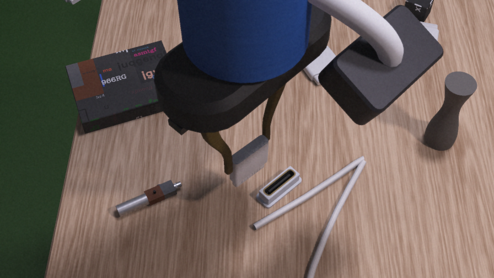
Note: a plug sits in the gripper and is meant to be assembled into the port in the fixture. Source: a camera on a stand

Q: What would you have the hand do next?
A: Move the plug 23.3 mm right and 12.1 mm to the far side. Then slide it straight in.

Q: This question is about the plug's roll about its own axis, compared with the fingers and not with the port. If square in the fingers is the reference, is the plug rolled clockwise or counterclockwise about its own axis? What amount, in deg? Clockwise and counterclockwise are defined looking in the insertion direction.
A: 4° clockwise
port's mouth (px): (279, 182)
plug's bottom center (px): (248, 174)
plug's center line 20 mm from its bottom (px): (249, 159)
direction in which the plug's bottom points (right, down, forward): [-0.02, 0.58, 0.82]
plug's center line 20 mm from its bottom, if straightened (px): (248, 159)
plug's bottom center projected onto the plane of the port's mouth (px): (248, 194)
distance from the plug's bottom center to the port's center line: 26.2 mm
